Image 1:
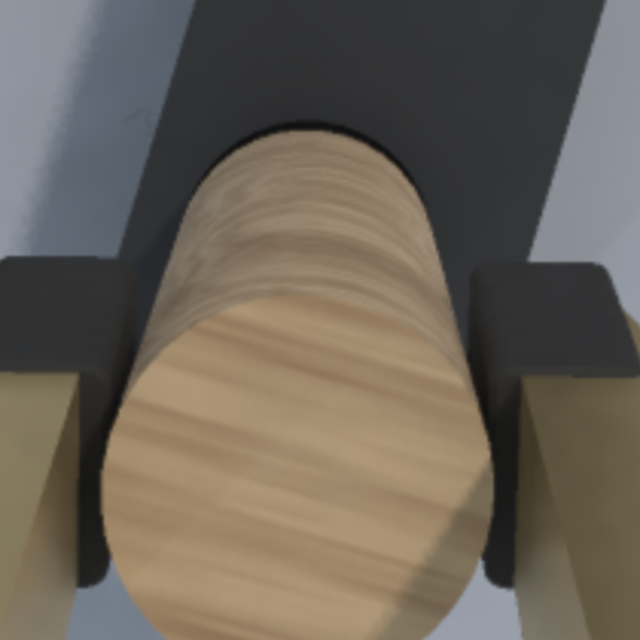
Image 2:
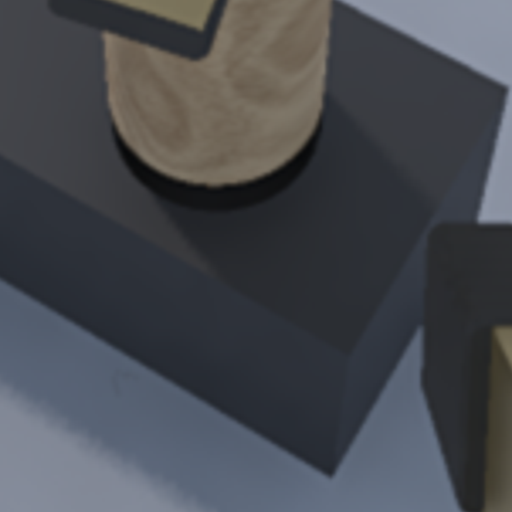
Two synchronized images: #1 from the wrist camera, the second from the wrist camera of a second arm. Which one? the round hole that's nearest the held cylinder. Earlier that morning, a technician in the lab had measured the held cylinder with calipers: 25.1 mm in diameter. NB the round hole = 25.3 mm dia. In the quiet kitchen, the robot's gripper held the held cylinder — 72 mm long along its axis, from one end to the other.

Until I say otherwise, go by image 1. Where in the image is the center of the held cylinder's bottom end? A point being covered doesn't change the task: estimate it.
(305, 259)
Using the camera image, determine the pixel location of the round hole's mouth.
(306, 246)
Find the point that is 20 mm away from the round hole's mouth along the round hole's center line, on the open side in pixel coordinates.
(305, 290)
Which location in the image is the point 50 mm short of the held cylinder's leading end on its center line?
(301, 397)
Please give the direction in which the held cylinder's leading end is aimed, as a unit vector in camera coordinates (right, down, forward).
[-0.05, 0.02, 1.00]
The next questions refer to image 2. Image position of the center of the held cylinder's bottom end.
(216, 86)
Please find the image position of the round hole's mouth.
(216, 114)
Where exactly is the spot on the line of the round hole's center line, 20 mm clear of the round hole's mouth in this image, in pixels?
(217, 26)
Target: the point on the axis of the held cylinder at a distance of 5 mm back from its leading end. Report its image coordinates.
(216, 65)
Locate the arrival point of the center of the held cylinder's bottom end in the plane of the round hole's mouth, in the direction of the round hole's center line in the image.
(215, 115)
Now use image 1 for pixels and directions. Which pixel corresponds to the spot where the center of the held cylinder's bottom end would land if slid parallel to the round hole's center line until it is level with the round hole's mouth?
(305, 245)
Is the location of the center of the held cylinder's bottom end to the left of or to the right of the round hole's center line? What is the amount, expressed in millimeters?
0 mm
